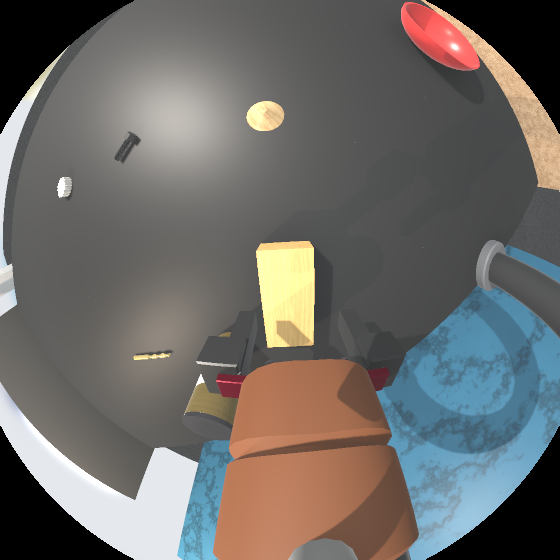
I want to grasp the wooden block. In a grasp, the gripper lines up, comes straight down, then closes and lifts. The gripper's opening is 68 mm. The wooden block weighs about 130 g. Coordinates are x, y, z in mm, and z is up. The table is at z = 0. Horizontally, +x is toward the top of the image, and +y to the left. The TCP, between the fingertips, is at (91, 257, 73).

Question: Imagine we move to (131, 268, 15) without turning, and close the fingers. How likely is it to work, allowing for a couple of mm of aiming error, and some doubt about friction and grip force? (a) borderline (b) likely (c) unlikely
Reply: b

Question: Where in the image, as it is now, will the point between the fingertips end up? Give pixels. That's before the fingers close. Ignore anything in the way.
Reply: (285, 253)

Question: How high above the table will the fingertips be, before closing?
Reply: 15 mm

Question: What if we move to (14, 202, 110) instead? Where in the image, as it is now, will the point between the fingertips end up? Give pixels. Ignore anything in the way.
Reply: (353, 403)

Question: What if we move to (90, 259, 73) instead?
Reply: (295, 319)
